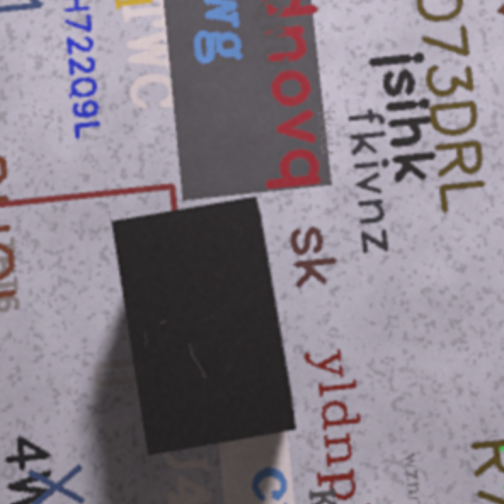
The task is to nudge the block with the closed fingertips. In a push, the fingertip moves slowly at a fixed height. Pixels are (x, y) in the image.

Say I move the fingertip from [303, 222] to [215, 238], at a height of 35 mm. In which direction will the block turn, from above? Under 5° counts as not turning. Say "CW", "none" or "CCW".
CCW
